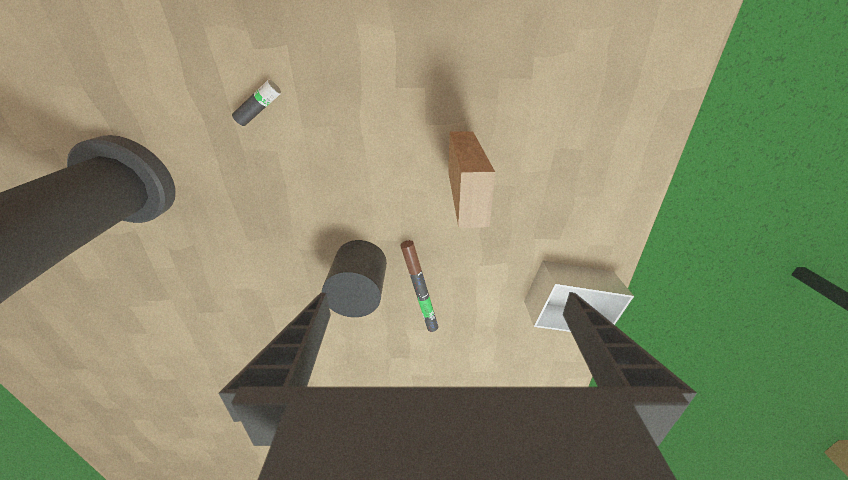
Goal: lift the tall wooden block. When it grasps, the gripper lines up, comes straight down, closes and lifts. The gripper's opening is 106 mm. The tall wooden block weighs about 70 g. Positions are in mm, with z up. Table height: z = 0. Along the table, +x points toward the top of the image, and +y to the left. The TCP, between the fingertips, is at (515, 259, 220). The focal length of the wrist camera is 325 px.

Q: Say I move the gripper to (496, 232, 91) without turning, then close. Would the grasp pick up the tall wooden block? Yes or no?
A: Yes

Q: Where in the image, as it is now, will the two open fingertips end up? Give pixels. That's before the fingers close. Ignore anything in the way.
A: (404, 212) and (534, 212)

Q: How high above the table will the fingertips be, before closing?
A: 91 mm

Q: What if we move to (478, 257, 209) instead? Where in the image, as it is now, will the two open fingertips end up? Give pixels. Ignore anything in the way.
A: (347, 340) and (544, 340)

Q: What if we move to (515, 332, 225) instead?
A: (157, 311) and (400, 311)
